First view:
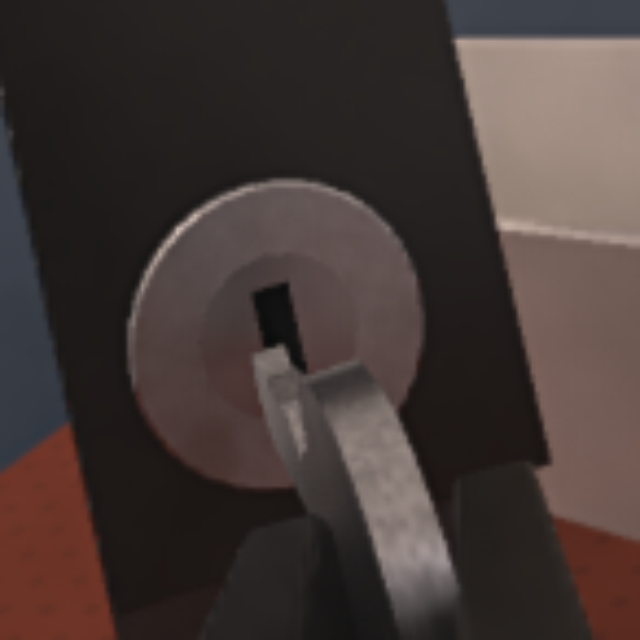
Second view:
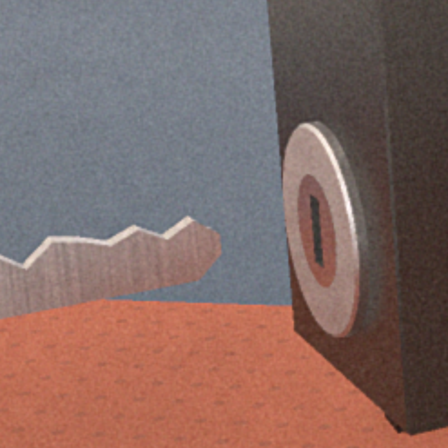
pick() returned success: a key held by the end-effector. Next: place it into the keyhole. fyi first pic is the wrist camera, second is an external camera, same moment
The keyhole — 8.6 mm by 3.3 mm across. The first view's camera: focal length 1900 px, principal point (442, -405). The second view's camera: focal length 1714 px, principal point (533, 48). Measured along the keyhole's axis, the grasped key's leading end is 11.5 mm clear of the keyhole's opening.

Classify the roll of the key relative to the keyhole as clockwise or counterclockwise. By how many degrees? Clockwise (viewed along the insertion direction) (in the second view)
Counterclockwise, 1°
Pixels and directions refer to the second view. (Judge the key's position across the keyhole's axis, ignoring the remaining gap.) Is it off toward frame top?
Yes
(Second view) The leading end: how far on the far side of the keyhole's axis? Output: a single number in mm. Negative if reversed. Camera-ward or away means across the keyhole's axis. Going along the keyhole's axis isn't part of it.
2.5
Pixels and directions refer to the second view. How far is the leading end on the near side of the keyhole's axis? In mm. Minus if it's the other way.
-2.5
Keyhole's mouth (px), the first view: (280, 335)
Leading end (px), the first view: (272, 380)
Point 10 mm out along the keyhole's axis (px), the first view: (301, 367)
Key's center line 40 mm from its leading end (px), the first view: (380, 573)
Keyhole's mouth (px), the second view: (317, 230)
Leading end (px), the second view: (217, 241)
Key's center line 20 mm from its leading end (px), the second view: (46, 273)
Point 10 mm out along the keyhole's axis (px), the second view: (236, 245)
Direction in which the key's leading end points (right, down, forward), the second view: [0.90, -0.13, 0.42]
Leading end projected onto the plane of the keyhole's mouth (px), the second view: (309, 224)
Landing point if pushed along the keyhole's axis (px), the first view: (249, 343)
